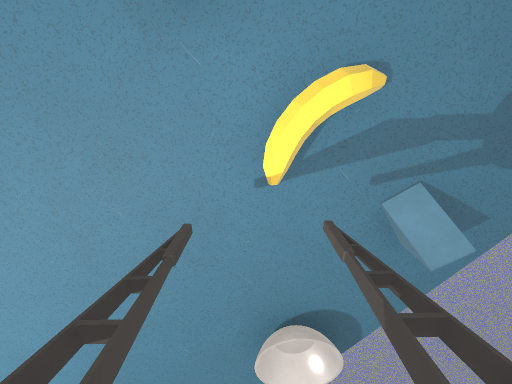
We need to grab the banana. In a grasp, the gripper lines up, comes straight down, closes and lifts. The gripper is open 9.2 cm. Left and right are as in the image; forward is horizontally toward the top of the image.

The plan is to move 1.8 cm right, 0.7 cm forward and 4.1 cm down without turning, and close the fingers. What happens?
The fingers miss it, and close on air.

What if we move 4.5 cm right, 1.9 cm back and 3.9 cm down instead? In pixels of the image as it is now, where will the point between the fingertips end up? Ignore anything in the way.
(305, 221)

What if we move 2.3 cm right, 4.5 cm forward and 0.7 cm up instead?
(297, 165)

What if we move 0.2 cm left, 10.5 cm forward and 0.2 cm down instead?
(253, 47)
